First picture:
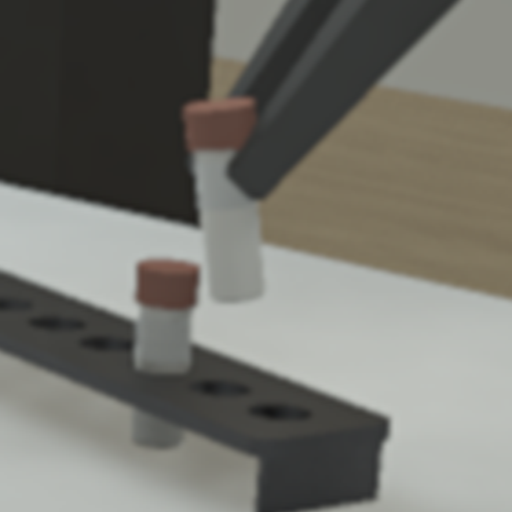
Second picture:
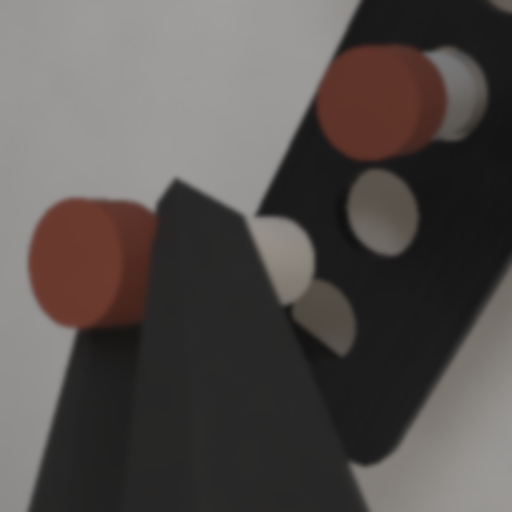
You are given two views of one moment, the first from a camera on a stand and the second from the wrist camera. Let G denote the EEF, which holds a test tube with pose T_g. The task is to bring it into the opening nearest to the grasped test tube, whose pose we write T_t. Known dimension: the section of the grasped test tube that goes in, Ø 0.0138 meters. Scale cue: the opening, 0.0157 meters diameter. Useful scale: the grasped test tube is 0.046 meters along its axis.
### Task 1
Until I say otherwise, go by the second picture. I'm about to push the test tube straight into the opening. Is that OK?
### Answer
No. Tilt the test tube's rear end 10 degrees toward the bottom of the picture, pivoting on its leading end. Move the test tube 3 mm toward the top of the picture and 5 mm toward the viewer. Then slide it straight in.
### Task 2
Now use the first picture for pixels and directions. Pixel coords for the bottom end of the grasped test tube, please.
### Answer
(237, 297)
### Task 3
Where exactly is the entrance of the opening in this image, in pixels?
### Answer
(219, 388)
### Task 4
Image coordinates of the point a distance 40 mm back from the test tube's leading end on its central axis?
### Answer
(221, 131)
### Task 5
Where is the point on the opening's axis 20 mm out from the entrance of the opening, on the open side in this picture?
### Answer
(225, 309)
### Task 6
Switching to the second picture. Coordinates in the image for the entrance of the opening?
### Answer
(375, 214)
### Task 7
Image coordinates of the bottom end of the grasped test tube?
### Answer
(280, 261)
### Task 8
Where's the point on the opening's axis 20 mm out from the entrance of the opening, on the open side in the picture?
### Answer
(317, 231)
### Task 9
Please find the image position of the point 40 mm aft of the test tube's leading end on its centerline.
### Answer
(106, 262)
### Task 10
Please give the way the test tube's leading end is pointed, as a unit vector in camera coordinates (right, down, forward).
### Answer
[0.64, 0.04, 0.77]
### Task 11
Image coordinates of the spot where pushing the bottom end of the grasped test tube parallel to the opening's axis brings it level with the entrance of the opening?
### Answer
(353, 238)
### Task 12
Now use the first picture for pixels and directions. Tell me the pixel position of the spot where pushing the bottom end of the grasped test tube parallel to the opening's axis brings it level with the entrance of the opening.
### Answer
(230, 394)
